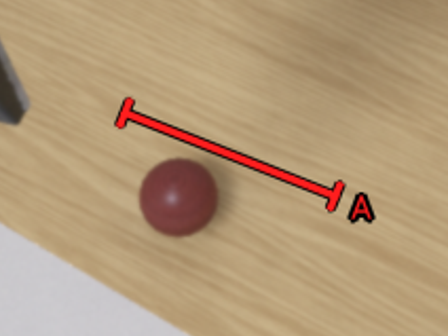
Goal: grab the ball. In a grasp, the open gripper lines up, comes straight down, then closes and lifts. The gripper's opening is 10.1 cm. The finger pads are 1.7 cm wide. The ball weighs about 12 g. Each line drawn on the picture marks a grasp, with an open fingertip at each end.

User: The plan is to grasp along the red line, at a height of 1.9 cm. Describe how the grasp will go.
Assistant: The fingers miss it, and close on air.
